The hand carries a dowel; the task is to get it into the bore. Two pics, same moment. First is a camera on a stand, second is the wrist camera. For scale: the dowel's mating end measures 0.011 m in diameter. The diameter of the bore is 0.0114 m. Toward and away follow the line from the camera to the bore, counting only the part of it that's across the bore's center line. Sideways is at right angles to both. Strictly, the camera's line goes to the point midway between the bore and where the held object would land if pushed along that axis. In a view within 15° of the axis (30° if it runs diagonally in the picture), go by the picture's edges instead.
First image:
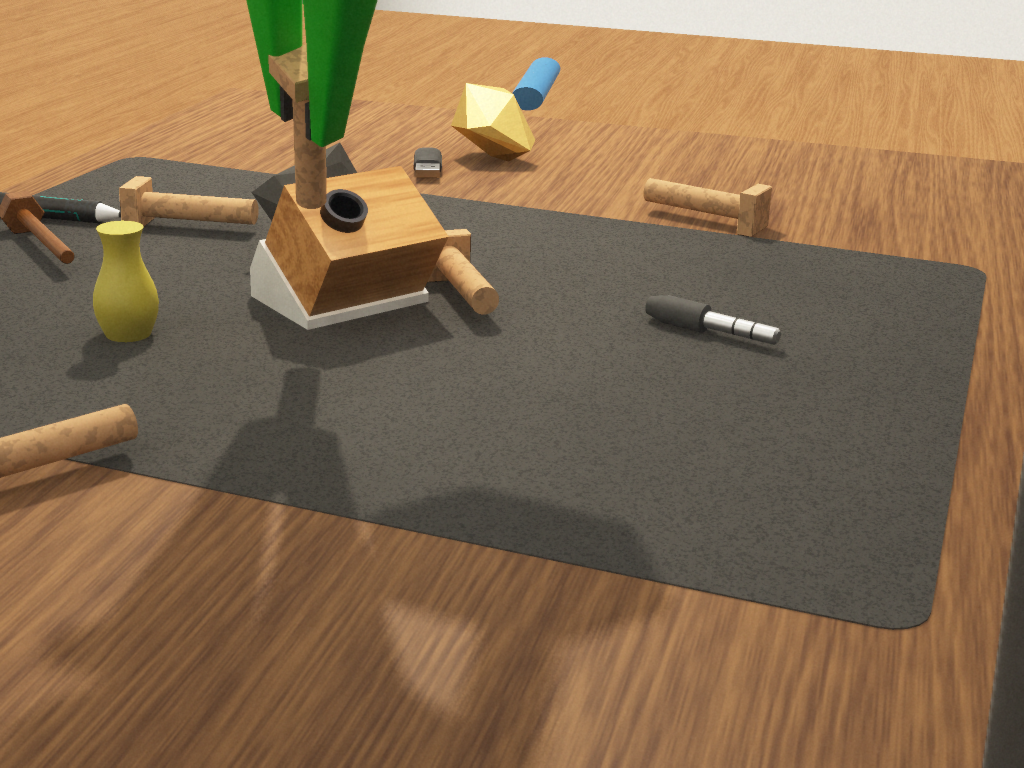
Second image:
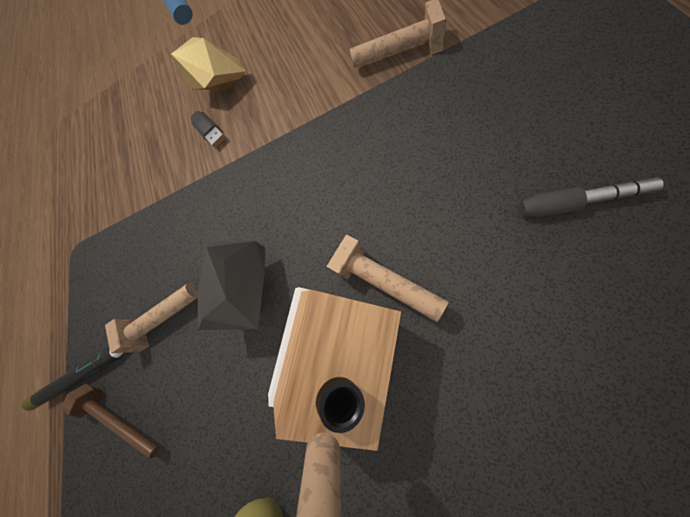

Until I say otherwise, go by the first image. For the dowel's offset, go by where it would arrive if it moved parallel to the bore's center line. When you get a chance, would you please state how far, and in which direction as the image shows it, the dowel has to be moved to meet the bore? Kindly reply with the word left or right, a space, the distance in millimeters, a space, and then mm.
right 12.5 mm
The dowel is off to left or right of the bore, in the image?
Left
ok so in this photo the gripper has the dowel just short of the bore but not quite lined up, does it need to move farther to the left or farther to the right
farther to the right
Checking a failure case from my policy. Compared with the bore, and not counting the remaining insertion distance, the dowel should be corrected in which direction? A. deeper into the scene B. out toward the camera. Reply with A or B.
A
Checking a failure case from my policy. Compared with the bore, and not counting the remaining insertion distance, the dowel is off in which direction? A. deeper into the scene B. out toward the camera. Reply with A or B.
B
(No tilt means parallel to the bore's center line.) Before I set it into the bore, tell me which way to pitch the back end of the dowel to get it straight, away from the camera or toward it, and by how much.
Toward the camera by 2°
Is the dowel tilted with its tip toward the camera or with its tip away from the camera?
It's tilted 2° with its tip toward the camera.
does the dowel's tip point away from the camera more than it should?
no
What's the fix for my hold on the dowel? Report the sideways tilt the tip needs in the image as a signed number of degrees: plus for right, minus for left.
-16°
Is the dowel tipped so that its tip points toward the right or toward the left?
Its tip points toward the right.
